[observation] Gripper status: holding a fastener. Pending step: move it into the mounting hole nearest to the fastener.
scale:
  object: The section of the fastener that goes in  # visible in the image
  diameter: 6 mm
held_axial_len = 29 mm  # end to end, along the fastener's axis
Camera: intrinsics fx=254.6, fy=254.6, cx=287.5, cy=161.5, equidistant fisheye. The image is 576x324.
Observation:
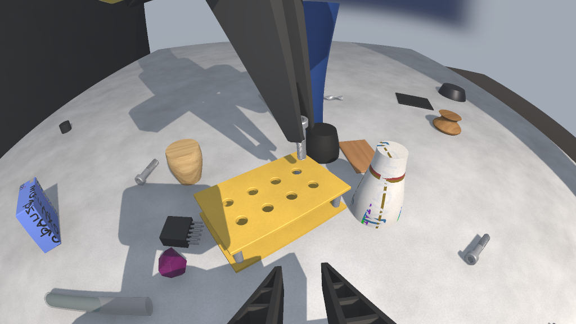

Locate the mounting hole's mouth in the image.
(296, 171)
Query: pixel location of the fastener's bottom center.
(301, 157)
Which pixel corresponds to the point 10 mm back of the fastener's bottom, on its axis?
(301, 145)
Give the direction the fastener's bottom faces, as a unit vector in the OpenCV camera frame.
[0.07, 0.74, 0.67]
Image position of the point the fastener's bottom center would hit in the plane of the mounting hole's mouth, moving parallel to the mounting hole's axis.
(301, 171)
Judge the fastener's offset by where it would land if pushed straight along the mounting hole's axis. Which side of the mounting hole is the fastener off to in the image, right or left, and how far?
Right, 3 mm
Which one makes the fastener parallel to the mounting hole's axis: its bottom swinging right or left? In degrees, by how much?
Left, 4 degrees
